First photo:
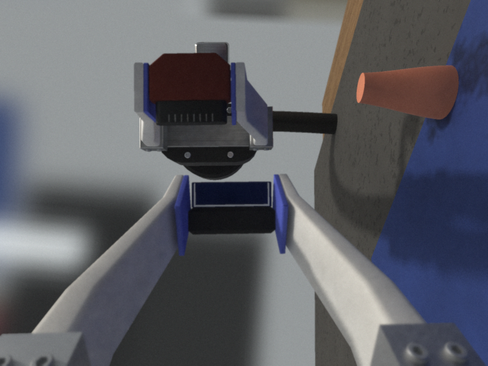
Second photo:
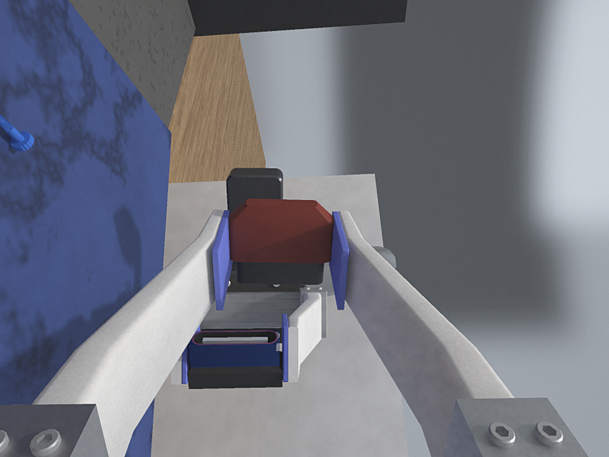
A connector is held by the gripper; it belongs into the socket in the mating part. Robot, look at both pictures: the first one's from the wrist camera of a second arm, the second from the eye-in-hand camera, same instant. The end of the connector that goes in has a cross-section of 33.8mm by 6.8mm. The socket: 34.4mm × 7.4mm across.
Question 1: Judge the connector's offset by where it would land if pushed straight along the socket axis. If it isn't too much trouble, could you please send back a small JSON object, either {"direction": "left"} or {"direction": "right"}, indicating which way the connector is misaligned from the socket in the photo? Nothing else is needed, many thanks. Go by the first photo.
{"direction": "left"}
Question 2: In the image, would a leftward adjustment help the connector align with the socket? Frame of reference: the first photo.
No
